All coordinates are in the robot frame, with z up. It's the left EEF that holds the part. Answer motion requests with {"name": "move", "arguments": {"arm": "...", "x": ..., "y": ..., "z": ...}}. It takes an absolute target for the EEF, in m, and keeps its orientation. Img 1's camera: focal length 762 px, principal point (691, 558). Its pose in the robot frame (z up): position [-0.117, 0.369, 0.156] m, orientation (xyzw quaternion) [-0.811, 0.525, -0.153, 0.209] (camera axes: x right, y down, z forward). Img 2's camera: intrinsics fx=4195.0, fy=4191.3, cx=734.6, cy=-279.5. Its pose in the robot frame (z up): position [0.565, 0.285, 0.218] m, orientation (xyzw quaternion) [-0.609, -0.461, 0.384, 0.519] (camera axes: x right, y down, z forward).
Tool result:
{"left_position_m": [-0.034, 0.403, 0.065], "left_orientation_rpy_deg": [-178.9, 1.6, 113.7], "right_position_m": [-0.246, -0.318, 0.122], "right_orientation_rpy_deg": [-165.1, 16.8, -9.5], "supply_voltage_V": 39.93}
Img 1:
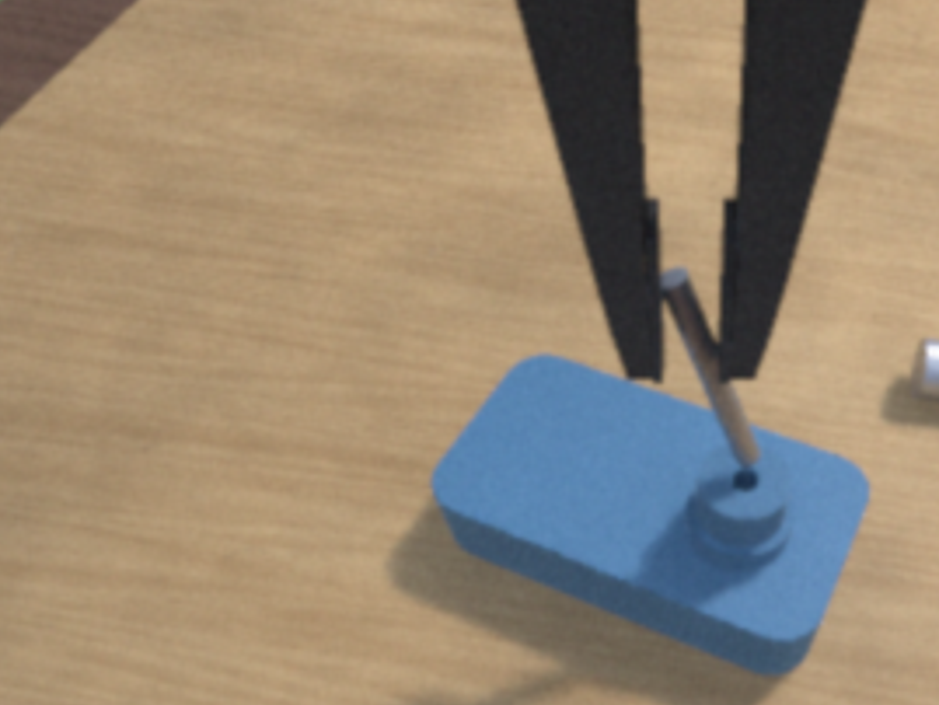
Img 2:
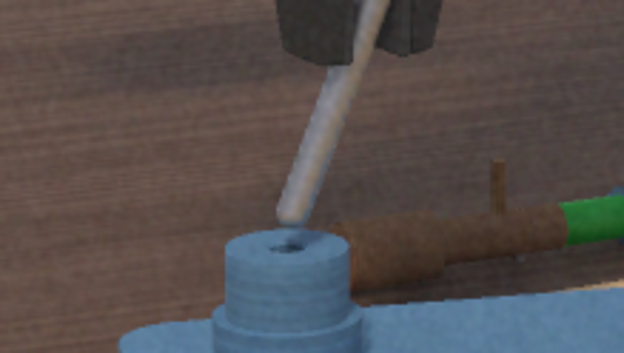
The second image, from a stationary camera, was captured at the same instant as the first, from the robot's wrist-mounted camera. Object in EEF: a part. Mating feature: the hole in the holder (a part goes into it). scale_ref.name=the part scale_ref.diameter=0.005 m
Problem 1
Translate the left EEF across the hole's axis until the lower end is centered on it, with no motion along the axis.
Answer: {"name": "move", "arguments": {"arm": "left", "x": -0.036, "y": 0.403, "z": 0.065}}
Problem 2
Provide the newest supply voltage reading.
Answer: 39.93 V
